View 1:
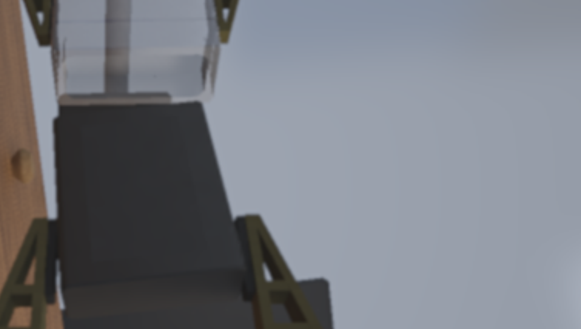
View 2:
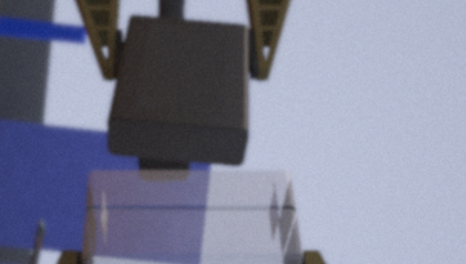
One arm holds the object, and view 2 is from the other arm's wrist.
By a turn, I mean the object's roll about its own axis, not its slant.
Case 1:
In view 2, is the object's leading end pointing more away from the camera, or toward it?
Toward
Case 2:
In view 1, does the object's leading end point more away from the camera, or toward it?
Away
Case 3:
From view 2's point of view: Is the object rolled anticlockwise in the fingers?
No
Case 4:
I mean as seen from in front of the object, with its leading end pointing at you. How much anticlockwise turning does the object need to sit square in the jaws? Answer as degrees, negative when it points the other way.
3
